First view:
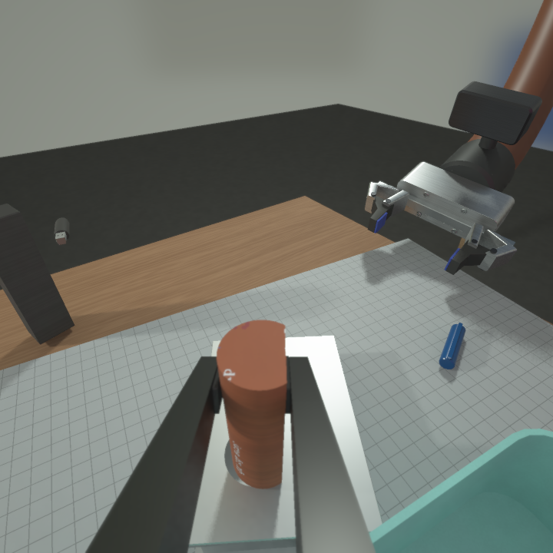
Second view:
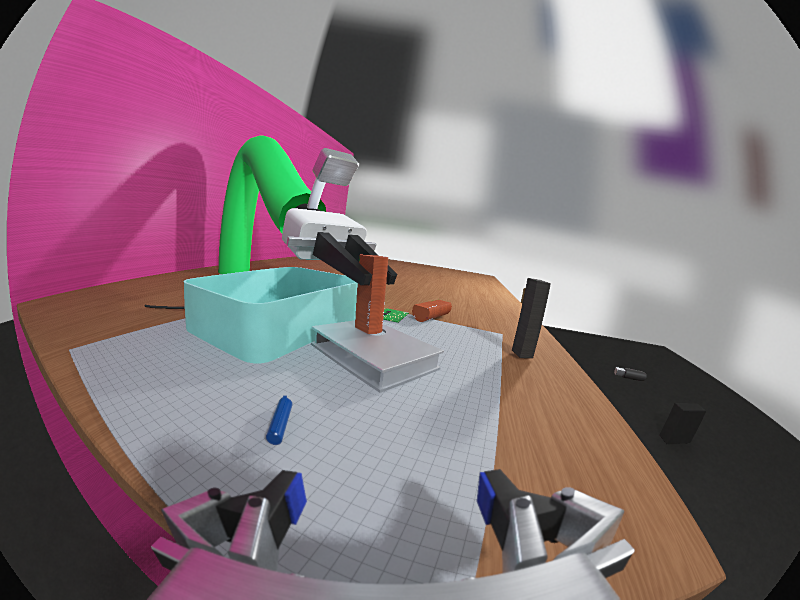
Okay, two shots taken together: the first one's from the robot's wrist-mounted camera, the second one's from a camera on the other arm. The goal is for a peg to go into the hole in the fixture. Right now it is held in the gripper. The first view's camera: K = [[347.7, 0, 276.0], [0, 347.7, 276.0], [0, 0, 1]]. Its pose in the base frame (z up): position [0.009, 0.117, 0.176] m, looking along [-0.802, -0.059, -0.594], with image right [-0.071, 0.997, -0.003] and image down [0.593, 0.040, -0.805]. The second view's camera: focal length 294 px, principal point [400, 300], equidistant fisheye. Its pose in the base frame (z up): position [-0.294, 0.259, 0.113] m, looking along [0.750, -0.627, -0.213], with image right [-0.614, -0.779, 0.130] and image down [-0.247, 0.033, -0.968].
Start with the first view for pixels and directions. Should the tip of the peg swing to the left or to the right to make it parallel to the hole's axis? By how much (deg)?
Right, 0.5 deg
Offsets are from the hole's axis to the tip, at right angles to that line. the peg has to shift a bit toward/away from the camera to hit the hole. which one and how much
away, 1.7 mm
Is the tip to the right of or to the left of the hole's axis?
Right
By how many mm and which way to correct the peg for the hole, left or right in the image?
3.3 mm left
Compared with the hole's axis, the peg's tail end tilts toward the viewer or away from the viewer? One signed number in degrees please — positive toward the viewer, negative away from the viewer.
2.6
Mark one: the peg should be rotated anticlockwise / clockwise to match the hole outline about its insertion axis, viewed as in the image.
anticlockwise
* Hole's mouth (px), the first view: [256, 452]
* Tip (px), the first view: [263, 454]
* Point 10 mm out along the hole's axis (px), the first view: [255, 440]
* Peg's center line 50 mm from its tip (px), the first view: [261, 390]
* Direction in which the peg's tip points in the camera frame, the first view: [-0.01, 0.78, 0.63]
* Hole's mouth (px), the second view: [371, 330]
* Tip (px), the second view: [368, 329]
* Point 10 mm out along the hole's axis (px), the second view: [372, 320]
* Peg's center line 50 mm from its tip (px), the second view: [371, 278]
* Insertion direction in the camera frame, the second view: [-0.13, 0.97, 0.21]
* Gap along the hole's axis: 0.8 mm
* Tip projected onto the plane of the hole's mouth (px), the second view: [367, 330]
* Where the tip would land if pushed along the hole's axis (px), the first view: [263, 455]
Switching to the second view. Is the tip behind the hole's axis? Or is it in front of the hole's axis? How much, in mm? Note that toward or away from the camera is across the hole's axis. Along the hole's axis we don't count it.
In front, 1.1 mm
